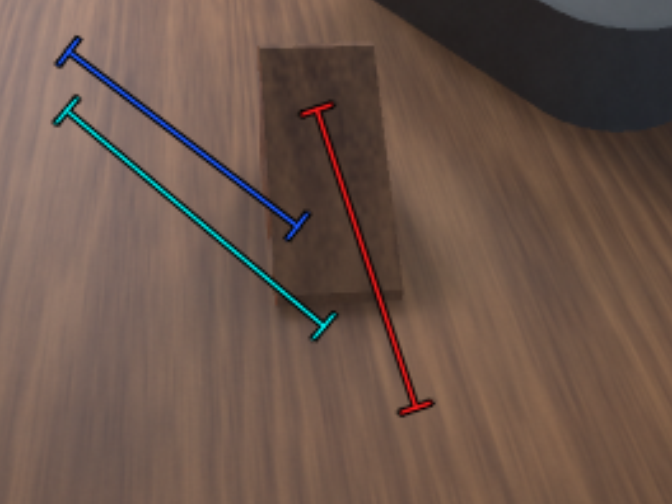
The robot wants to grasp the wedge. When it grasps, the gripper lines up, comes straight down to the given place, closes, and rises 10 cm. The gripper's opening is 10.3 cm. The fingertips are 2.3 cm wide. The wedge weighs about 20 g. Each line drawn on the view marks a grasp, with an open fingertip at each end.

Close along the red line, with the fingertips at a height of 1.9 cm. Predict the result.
A finger hits the wedge on the way in.
